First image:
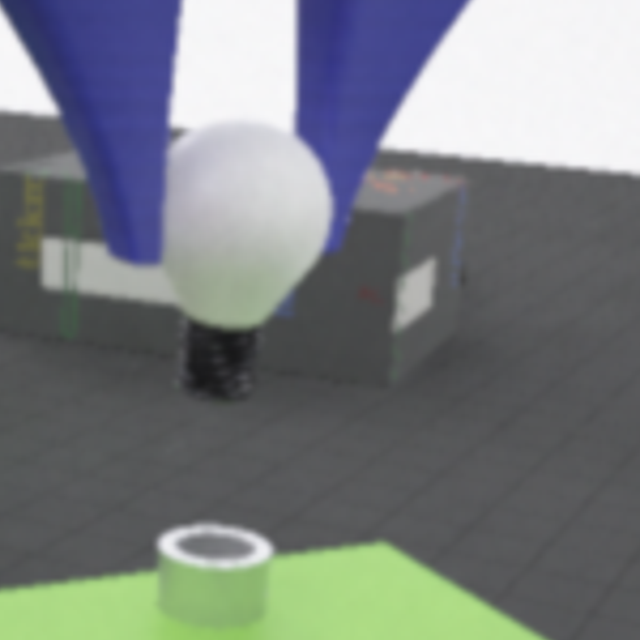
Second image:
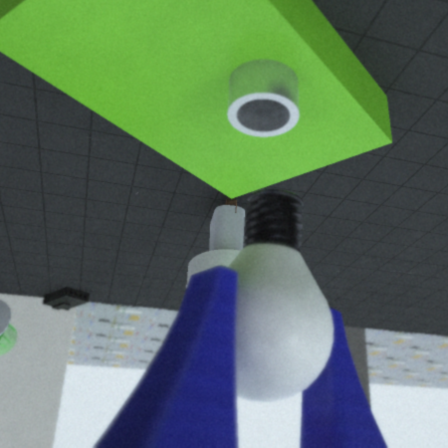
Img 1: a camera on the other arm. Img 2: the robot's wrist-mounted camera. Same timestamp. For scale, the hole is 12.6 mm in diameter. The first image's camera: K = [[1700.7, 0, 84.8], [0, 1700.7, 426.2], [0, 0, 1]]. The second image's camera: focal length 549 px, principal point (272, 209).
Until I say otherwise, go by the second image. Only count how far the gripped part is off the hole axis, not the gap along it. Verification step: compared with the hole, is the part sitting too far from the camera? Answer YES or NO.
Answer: NO
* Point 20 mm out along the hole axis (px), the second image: (262, 190)
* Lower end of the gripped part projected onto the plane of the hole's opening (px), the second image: (275, 110)
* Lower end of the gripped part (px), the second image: (276, 200)
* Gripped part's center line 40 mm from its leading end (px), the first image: (249, 122)
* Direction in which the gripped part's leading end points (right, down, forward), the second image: [0.08, -0.92, 0.39]
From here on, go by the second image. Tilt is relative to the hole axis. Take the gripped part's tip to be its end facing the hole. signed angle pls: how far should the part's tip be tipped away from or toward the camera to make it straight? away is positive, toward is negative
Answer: +4°
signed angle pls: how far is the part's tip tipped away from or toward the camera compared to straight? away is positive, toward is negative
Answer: -4°
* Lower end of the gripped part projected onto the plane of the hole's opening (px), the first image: (204, 538)
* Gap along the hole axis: 23 mm
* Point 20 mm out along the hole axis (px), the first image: (223, 418)
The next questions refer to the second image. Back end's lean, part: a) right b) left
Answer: b
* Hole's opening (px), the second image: (263, 116)
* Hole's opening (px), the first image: (215, 546)
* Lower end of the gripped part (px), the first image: (213, 389)
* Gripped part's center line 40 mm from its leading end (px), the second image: (258, 400)
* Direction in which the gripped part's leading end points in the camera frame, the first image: [-0.10, 0.92, 0.37]
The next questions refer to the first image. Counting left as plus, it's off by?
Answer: 2 mm
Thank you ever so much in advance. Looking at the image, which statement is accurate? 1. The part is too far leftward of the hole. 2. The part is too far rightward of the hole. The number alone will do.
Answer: 1
